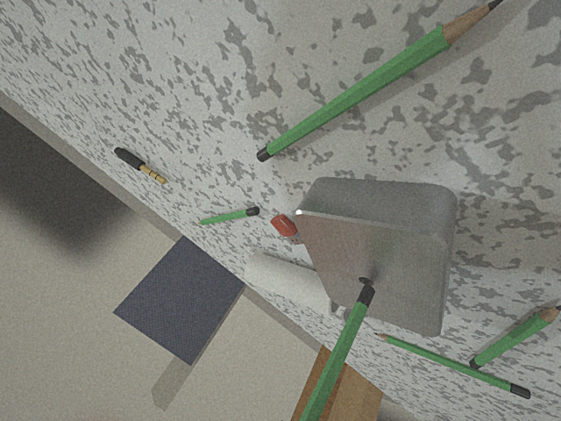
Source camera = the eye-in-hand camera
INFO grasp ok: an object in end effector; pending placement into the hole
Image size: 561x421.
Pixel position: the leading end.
(369, 287)
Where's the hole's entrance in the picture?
(366, 281)
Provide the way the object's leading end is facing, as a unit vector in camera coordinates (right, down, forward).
[0.55, -0.66, 0.52]
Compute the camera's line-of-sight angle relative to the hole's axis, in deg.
63 deg
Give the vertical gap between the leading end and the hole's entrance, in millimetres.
2.5 mm
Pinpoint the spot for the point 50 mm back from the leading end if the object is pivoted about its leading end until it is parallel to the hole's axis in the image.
(337, 376)
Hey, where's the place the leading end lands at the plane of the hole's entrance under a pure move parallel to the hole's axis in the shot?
(371, 284)
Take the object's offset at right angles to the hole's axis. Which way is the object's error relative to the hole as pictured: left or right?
Right
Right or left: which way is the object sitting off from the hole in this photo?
right
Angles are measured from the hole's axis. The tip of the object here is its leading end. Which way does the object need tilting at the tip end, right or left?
Left
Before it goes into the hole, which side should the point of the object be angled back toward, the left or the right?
It should be angled back toward the left.
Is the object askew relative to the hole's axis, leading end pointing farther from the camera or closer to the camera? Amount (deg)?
farther, 1 deg
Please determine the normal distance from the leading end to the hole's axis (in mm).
3.2 mm
